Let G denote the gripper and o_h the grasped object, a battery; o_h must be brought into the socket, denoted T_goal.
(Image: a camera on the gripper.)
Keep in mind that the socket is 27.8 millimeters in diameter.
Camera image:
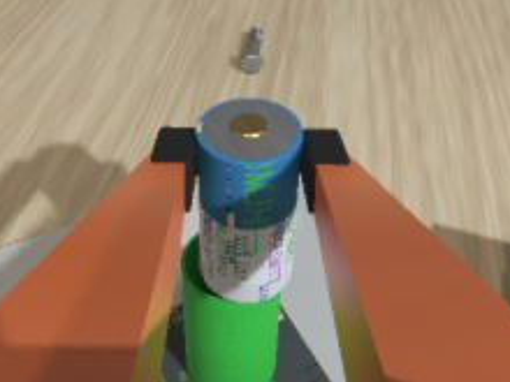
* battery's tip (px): (246, 265)
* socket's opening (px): (231, 260)
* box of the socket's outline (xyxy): [184, 225, 278, 299]
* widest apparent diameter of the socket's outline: 93 px
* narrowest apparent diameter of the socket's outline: 73 px
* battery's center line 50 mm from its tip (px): (249, 128)
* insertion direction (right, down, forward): [-0.01, 0.83, 0.56]
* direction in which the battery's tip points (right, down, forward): [-0.01, 0.83, 0.56]
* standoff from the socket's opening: 5.0 mm
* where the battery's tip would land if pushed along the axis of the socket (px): (246, 276)
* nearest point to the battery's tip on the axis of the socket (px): (231, 248)

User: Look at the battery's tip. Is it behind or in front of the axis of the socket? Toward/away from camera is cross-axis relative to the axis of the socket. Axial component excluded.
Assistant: in front

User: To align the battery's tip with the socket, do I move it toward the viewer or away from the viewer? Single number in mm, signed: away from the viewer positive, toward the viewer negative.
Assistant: 5.9

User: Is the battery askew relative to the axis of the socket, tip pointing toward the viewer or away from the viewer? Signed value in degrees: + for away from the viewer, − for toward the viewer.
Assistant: 0
